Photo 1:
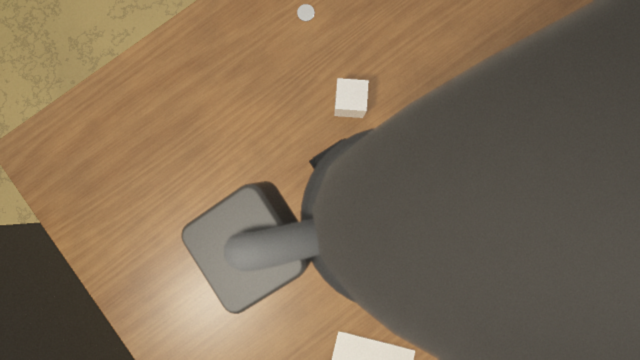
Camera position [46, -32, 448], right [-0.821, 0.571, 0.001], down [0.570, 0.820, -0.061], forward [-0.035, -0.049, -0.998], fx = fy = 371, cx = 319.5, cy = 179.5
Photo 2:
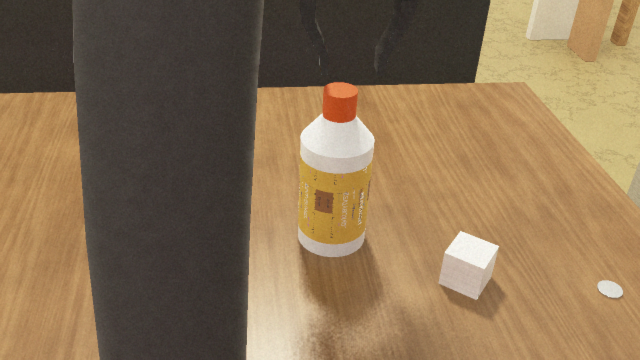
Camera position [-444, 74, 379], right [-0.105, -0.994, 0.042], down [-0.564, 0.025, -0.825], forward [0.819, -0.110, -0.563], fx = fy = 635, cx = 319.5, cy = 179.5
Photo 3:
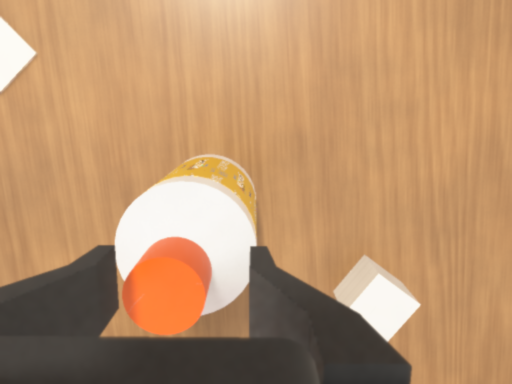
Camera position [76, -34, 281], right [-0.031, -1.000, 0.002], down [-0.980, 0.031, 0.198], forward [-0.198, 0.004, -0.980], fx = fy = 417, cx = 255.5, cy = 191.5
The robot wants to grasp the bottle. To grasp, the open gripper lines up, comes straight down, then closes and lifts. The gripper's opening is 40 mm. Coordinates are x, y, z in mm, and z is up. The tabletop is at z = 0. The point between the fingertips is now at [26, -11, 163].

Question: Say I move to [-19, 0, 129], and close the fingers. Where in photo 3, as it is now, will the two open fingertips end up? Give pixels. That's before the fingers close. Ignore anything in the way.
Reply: [130, 350] and [229, 350]

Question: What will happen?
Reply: The fingers miss it, and close on air.
